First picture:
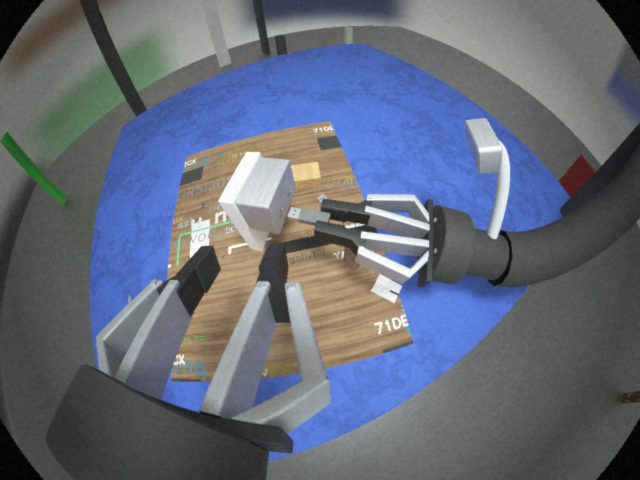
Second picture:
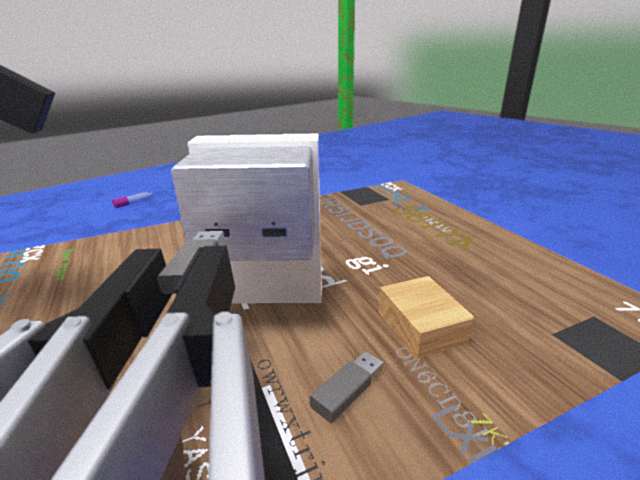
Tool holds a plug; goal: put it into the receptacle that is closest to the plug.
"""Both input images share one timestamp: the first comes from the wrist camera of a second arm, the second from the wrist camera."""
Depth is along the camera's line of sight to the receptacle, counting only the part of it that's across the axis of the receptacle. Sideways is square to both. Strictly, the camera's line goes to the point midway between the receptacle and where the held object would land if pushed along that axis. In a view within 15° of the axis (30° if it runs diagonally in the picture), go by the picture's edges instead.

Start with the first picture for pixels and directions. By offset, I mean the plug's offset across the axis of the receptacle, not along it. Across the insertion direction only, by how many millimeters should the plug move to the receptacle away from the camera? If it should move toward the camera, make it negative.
+3.1 mm

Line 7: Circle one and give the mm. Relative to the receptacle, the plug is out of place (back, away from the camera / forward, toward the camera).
Forward, toward the camera, 3.1 mm

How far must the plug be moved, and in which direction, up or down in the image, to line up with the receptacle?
2.1 mm down

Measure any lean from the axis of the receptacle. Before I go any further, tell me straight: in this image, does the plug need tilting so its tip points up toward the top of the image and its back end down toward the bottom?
No
